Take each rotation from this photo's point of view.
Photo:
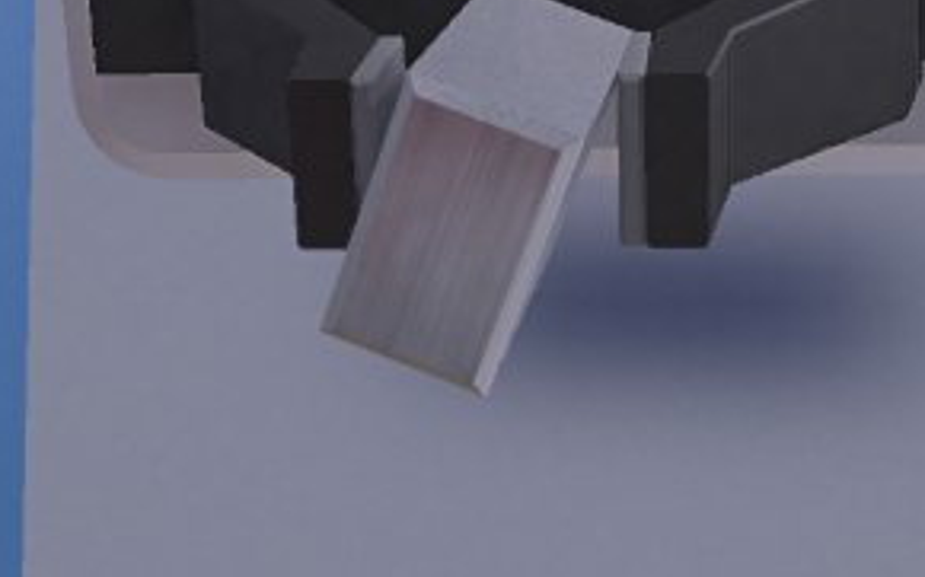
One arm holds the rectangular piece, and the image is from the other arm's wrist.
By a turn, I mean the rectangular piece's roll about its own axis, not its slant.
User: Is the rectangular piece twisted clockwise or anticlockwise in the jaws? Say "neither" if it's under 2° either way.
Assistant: clockwise

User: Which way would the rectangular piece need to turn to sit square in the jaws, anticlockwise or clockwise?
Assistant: anticlockwise
